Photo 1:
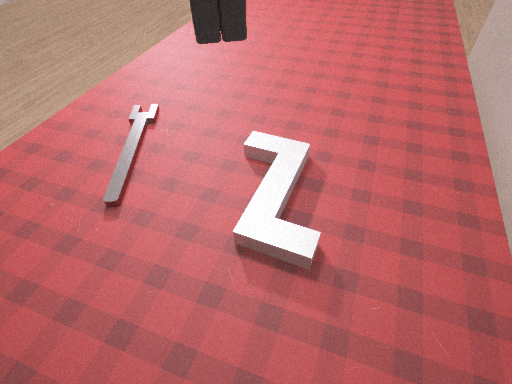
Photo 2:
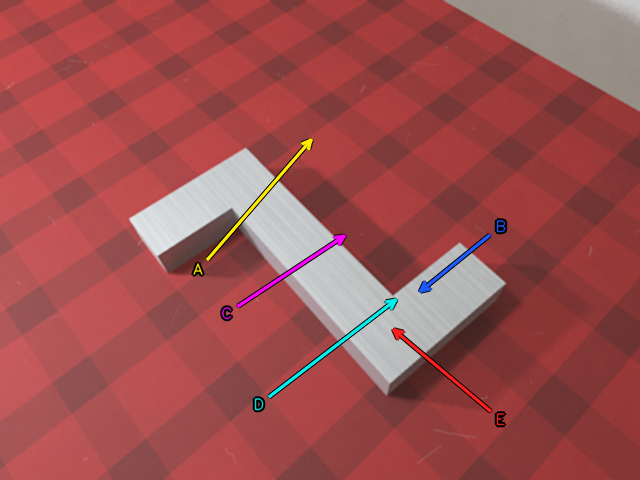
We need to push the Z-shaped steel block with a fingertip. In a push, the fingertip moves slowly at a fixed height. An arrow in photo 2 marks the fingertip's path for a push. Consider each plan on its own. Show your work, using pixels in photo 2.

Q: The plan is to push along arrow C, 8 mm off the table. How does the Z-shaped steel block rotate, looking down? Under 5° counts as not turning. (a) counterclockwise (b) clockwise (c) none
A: Center of mass: (308, 258)
Path: (238, 305) to (343, 236)
The line of the push goes through the center of mass.
That leaves almost no lever to turn it.
Answer: c

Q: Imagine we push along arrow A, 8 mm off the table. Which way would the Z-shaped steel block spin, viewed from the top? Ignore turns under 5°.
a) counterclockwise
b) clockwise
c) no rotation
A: Center of mass: (308, 258)
Path: (207, 259) to (310, 140)
Looking along the push, its line passes 40 mm left of the center of mass.
Pushing on the left turns it clockwise.
Answer: b

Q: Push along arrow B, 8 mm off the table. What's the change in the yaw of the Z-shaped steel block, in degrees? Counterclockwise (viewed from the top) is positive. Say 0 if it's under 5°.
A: Center of mass: (308, 258)
Path: (489, 235) to (420, 290)
Looking along the push, its line passes 44 mm left of the center of mass.
Pushing on the left turns it clockwise.
Answer: -16
